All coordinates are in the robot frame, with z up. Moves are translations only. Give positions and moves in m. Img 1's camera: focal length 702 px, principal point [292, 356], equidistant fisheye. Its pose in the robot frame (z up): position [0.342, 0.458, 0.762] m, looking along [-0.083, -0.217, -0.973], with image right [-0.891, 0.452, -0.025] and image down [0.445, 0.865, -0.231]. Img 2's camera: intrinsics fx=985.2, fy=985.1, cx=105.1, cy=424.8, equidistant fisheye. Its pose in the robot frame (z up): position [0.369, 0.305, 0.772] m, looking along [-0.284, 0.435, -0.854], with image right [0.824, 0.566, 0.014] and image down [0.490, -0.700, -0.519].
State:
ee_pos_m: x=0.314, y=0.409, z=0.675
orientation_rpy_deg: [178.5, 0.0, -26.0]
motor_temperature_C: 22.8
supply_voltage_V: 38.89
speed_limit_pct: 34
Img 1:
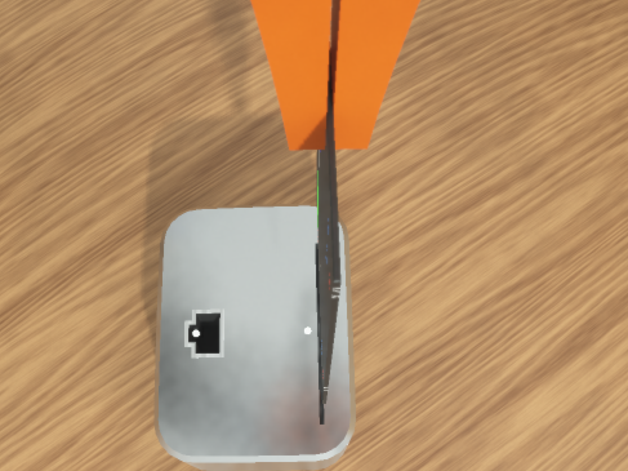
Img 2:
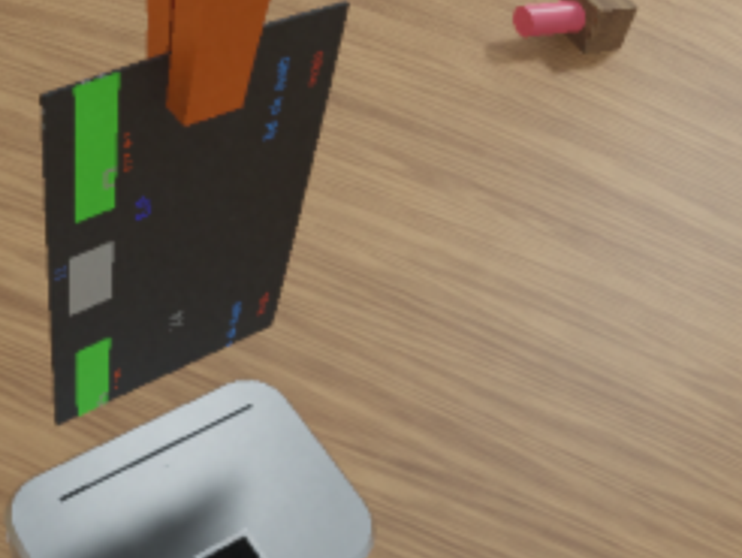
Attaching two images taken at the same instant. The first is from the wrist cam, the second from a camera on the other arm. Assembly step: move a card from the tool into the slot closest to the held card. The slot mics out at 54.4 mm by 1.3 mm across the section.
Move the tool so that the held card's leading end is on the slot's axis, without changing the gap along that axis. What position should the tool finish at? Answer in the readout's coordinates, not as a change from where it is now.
x=0.314, y=0.409, z=0.675
